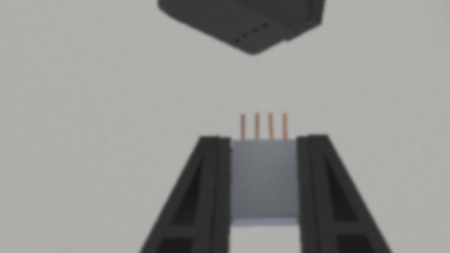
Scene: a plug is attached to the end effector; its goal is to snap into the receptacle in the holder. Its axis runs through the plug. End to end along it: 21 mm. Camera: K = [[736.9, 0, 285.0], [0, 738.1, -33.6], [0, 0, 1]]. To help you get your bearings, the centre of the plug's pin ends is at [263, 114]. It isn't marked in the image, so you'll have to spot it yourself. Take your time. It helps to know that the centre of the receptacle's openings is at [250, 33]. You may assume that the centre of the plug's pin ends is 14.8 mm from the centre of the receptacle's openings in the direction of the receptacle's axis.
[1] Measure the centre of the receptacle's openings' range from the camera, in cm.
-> 14.2 cm
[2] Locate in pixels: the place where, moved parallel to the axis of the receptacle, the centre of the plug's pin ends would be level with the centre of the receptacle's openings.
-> [260, 44]
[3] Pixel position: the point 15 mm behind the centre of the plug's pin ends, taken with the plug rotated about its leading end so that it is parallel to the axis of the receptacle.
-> [267, 195]
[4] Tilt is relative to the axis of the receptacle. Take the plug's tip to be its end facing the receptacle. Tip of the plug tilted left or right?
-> Right
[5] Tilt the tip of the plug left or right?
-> Left
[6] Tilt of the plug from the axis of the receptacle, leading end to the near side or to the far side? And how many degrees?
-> 8° to the far side
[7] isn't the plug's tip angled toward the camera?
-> no
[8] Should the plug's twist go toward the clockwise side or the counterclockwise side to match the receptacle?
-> counterclockwise
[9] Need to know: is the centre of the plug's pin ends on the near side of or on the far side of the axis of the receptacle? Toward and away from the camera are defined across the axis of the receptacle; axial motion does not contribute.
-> far side
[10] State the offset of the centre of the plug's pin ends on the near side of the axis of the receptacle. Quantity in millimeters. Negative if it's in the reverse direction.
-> -4.4
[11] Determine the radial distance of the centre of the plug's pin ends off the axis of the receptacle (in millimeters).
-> 4.8
